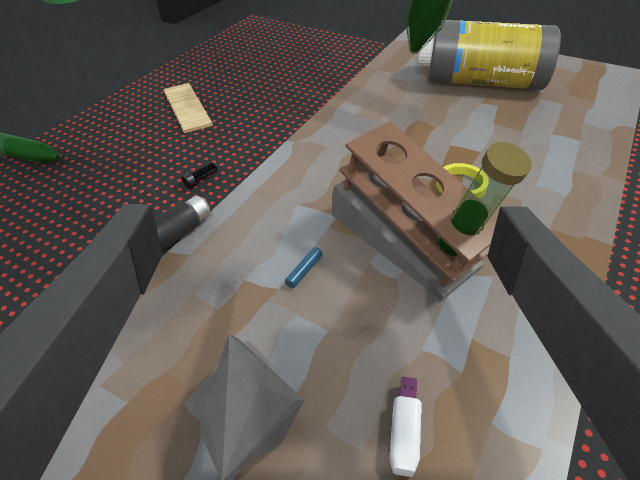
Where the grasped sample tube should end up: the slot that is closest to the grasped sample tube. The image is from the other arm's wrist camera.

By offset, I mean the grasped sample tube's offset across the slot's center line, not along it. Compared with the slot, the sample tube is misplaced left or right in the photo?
Left

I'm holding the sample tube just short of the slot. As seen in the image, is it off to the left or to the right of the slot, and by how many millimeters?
To the left, 6.7 mm
